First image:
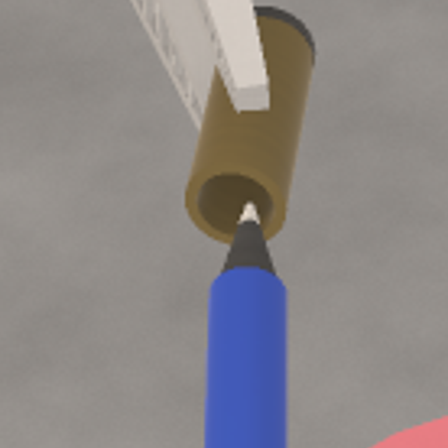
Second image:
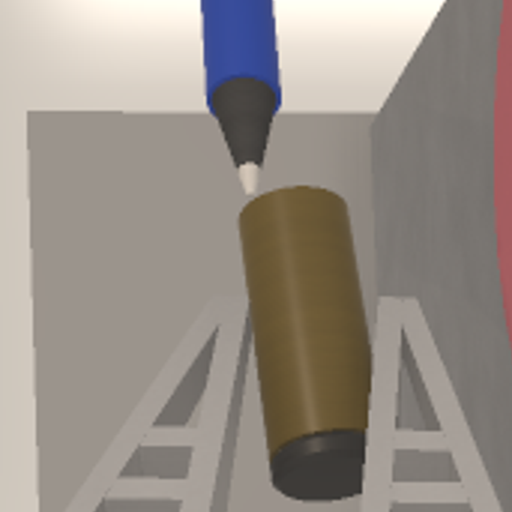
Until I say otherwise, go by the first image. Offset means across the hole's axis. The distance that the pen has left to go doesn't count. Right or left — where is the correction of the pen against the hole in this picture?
Left
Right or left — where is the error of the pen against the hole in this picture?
Right
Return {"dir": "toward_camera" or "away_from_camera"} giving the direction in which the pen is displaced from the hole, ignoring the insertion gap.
{"dir": "toward_camera"}
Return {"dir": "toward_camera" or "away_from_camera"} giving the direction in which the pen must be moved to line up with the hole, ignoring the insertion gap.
{"dir": "away_from_camera"}
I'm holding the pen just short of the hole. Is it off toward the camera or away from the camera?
It's off toward the camera.
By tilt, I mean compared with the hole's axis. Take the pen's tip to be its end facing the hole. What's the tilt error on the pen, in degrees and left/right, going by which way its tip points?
7° left
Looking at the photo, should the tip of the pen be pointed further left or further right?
It should be pointed further right.
